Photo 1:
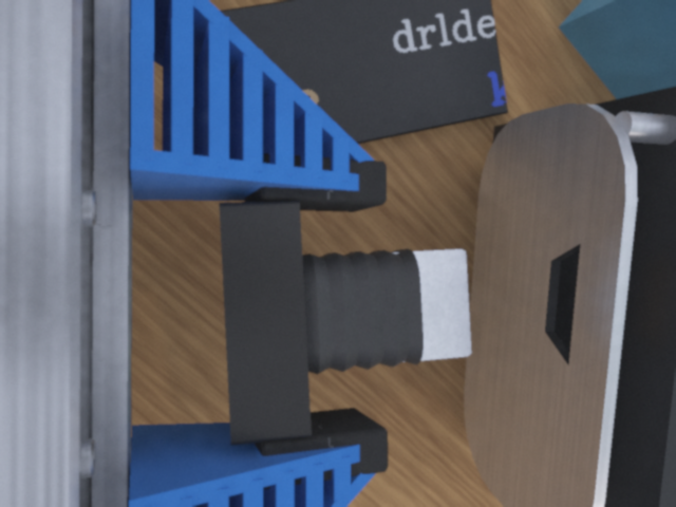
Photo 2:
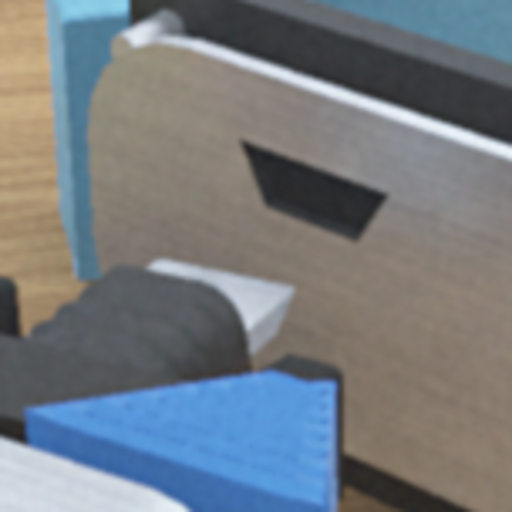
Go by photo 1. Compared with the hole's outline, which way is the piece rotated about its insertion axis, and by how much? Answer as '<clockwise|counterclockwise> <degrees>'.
counterclockwise 8

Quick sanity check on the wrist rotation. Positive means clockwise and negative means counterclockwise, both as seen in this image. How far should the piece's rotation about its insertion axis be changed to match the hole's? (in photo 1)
8°

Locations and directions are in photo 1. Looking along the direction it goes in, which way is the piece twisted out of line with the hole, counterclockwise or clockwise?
It's twisted 8° counterclockwise out of line.

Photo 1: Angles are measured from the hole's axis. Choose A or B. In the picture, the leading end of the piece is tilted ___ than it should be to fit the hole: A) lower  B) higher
B

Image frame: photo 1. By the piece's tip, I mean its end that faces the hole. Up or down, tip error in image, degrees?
Up 4°

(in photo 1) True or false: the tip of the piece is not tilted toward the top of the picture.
False

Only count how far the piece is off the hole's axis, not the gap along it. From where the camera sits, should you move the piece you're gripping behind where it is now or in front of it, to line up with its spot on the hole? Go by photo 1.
In front
